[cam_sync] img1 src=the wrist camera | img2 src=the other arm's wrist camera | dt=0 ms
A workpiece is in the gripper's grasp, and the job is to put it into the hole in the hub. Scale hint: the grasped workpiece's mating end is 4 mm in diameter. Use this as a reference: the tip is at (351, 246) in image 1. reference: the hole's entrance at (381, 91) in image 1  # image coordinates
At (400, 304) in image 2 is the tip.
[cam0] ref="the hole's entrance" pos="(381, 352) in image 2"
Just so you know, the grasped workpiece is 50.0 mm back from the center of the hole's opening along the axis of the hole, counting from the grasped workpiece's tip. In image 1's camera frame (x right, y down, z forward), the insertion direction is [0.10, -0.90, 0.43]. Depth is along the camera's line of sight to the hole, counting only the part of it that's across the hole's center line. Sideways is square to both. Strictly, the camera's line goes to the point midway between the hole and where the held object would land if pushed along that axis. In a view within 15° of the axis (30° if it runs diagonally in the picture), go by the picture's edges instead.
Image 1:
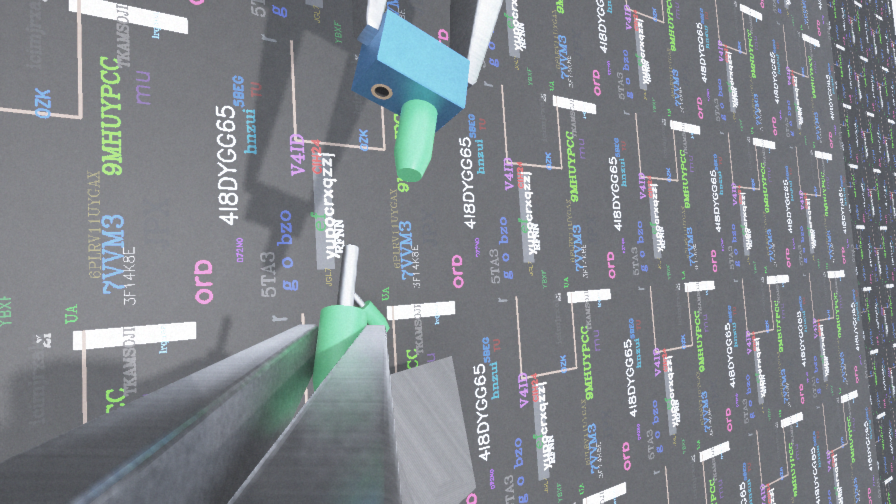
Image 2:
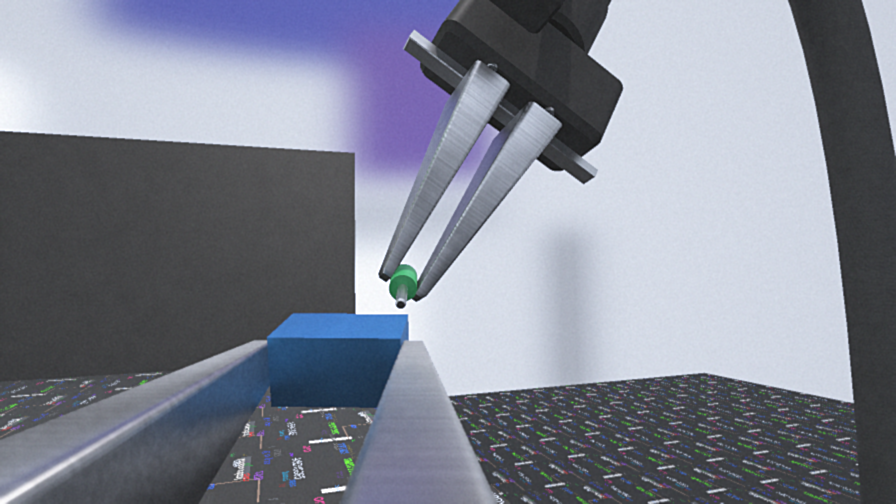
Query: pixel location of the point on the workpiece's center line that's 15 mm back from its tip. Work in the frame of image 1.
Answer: (345, 301)
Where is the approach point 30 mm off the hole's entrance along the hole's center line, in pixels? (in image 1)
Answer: (364, 177)
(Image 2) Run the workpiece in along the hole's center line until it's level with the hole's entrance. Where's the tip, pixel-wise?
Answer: (379, 355)
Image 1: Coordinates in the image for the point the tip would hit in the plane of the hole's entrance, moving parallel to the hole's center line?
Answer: (382, 94)
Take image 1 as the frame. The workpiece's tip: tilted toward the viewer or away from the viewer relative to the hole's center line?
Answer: away
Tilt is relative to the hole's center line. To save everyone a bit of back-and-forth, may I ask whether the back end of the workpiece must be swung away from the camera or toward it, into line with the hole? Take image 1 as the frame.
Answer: Away
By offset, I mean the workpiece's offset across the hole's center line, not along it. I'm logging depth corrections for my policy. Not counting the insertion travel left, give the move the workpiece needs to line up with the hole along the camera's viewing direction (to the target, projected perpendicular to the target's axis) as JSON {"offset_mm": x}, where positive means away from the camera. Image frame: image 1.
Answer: {"offset_mm": -1}
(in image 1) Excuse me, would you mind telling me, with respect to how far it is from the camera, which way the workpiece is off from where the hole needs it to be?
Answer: Too far from the camera
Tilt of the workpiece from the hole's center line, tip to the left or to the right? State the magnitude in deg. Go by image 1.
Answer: left, 5.0 deg
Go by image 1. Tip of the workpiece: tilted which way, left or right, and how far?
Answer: 5.0° to the left
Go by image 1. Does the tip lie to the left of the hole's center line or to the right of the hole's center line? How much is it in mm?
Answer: 0 mm
